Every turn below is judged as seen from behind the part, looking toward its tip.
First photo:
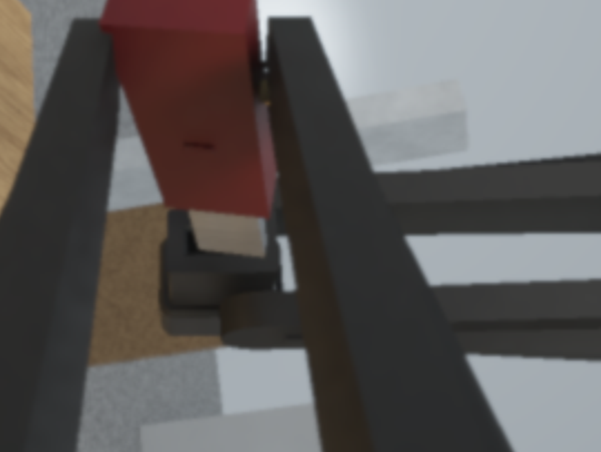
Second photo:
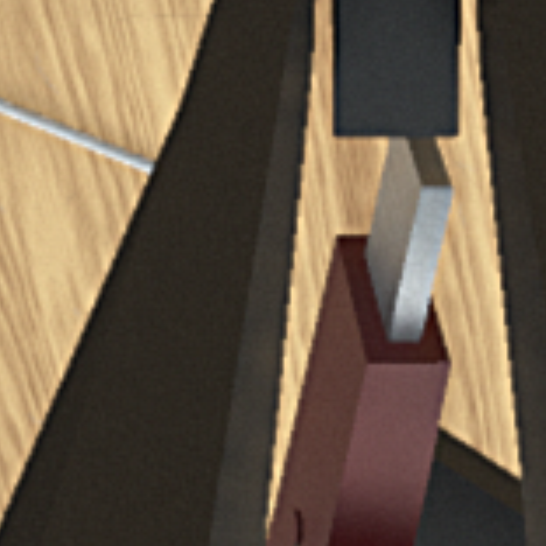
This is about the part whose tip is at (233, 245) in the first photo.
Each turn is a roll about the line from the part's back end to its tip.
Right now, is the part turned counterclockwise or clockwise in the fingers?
clockwise
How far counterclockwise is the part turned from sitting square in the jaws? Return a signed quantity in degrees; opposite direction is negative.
-12
